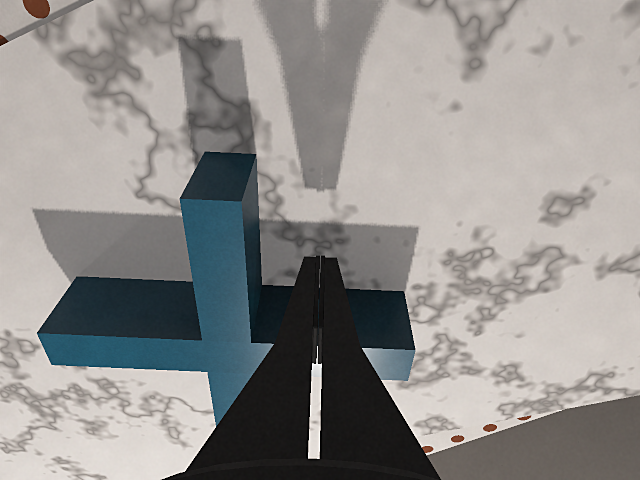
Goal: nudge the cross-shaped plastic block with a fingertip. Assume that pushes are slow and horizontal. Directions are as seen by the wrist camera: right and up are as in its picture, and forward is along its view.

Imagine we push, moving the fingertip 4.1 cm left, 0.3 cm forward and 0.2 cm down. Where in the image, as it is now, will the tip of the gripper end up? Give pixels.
(197, 279)

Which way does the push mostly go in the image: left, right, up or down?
left

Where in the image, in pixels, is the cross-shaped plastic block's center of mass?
(235, 326)

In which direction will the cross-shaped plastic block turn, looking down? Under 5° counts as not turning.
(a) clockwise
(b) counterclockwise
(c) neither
b

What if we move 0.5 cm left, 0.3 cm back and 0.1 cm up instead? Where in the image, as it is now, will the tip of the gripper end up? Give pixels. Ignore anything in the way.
(304, 270)
